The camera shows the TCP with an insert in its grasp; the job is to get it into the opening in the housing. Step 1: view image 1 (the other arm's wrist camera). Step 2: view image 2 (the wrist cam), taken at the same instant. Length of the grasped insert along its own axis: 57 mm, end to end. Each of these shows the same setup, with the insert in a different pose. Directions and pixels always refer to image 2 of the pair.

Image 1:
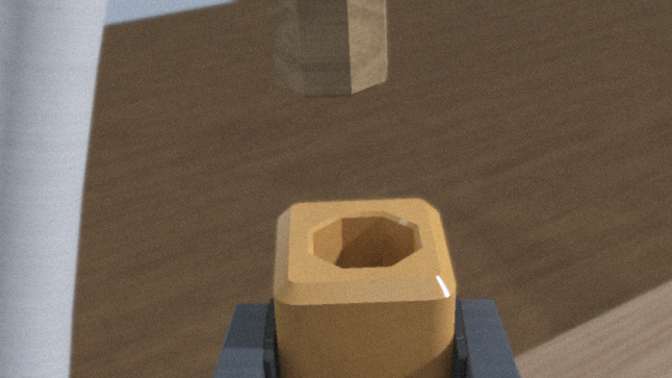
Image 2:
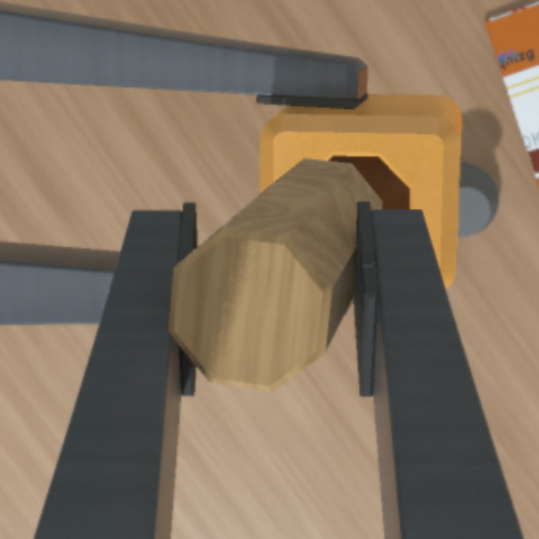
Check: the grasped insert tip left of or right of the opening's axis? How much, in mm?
left, 2 mm
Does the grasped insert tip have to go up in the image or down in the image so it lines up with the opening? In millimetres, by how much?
down, 4 mm
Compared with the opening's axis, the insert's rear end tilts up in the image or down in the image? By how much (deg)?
up, 1°
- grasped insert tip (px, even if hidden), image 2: (322, 217)

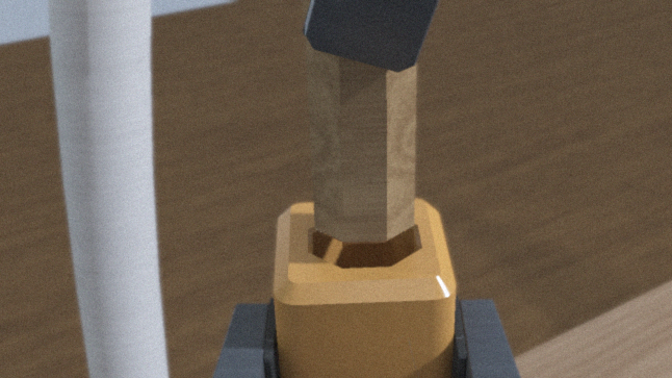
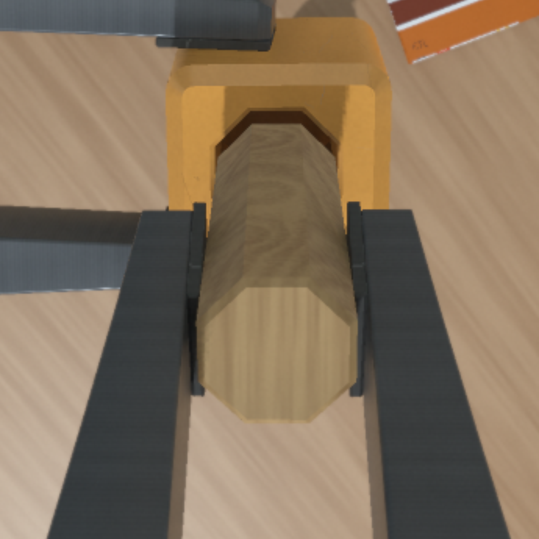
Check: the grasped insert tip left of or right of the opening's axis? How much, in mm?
0 mm
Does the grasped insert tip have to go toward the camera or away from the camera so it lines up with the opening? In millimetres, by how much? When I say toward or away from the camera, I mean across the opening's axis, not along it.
0 mm
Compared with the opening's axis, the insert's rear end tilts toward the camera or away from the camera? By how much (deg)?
0°
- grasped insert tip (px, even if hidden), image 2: (276, 178)

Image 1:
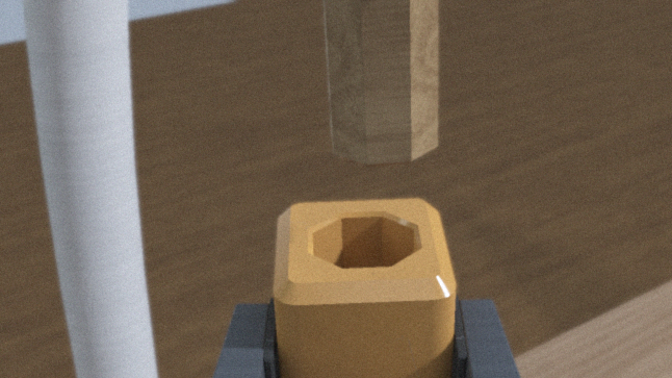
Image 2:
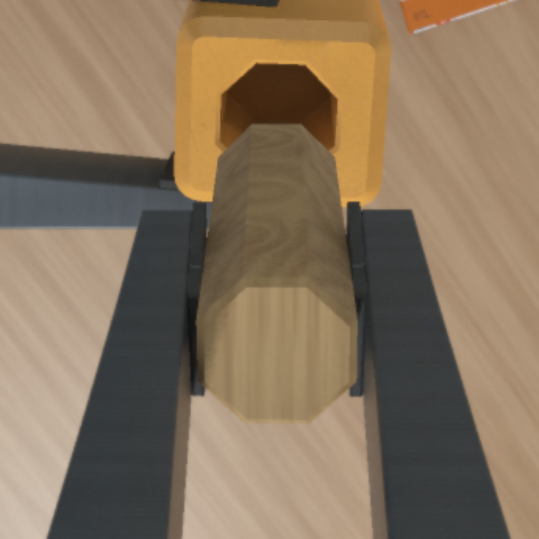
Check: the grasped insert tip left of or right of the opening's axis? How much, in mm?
0 mm
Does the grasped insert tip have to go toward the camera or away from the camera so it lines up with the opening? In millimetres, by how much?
toward, 3 mm
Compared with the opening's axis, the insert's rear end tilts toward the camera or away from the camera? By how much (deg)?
toward, 1°
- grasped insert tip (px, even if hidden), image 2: (276, 178)
